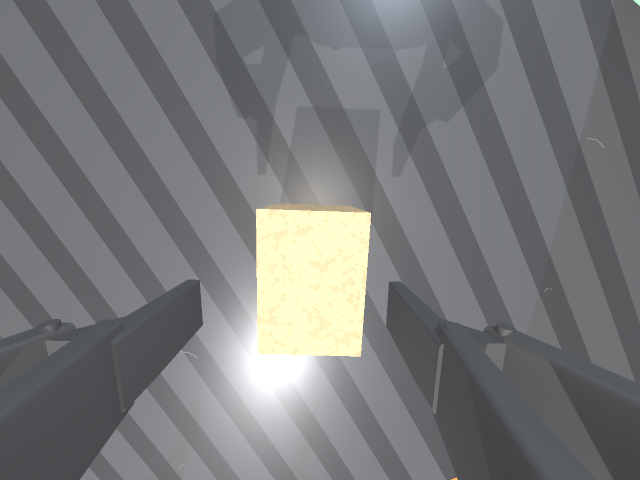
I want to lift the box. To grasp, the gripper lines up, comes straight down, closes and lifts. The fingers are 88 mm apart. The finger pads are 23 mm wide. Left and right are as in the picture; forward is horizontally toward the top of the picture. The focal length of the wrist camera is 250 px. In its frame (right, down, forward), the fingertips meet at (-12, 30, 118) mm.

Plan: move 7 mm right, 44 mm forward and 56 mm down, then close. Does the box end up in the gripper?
Yes.

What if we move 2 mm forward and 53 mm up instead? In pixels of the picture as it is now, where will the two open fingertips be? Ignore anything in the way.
(109, 380) and (442, 381)

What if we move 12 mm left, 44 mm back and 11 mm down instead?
(195, 371) and (356, 372)
